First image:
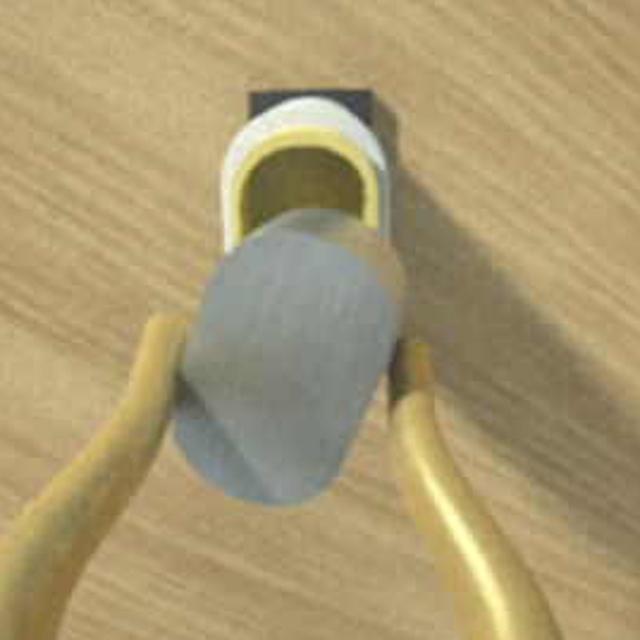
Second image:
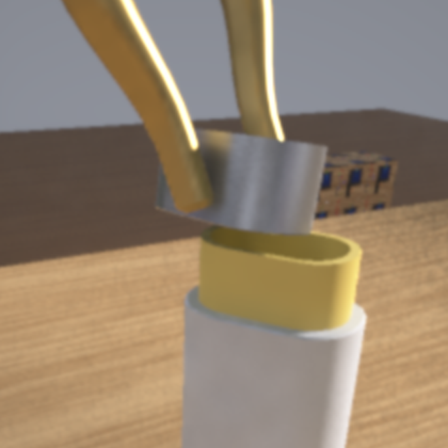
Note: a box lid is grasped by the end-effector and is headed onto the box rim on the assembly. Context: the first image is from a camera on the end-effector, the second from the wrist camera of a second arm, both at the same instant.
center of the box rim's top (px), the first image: [304, 250]
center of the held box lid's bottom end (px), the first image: [304, 334]
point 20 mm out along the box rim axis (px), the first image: [302, 278]
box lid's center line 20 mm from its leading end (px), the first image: [278, 374]
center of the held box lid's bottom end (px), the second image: [230, 219]
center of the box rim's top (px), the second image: [279, 241]
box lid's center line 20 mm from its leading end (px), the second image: [241, 144]
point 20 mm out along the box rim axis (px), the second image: [285, 166]
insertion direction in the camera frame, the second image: [-0.03, 0.87, 0.49]
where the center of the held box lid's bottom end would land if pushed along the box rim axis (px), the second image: [229, 232]
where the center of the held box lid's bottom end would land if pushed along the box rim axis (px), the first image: [304, 327]

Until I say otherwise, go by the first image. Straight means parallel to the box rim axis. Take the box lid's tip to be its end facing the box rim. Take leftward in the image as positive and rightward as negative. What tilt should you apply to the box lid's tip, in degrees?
11°

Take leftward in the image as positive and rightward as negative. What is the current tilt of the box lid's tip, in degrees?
-11°

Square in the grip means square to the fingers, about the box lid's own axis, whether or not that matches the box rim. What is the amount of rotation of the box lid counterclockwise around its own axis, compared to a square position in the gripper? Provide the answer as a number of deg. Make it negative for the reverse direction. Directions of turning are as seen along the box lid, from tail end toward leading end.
-15

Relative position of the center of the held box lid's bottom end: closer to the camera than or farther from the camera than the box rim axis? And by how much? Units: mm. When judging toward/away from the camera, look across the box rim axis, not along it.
farther, 15 mm

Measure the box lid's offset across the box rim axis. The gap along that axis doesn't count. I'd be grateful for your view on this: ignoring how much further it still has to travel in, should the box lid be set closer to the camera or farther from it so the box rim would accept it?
closer

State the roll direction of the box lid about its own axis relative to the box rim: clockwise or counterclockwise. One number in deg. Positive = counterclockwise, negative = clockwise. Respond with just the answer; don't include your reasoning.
-22

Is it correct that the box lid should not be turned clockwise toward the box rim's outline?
Yes

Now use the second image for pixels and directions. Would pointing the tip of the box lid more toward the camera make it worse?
Yes

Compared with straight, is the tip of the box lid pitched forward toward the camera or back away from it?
The tip is pitched forward toward the camera.

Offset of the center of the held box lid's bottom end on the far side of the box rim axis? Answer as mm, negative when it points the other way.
6

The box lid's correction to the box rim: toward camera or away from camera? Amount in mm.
Toward camera, 6 mm.
